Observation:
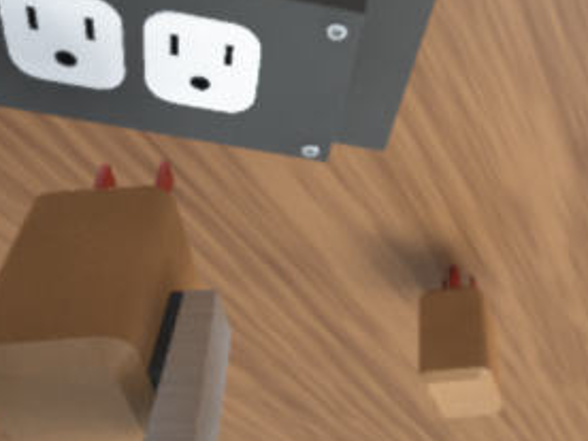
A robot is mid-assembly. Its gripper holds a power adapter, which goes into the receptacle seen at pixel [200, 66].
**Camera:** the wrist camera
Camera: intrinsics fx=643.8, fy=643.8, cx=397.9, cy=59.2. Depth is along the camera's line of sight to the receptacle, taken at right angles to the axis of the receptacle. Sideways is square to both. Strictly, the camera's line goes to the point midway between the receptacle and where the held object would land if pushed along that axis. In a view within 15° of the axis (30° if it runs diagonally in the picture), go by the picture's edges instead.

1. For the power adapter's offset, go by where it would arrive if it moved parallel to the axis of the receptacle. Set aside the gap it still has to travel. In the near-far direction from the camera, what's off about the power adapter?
It's too far from the camera.

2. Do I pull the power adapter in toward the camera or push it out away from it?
Pull it in toward the camera, 17.8 mm.

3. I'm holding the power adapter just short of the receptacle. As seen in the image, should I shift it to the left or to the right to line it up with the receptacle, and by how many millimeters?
To the right, 1.8 mm

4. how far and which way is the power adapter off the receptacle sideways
1.8 mm left

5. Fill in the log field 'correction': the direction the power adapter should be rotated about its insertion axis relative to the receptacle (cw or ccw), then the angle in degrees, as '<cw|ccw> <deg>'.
cw 13

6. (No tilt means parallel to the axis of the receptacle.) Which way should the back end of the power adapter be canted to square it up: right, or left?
It should be canted left.

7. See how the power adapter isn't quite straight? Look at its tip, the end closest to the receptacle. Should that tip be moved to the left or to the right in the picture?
Right

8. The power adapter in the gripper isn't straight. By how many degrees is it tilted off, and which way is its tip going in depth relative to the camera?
7°, tip away from the camera

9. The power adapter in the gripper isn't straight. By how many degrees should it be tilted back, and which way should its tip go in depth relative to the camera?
7°, tip toward the camera
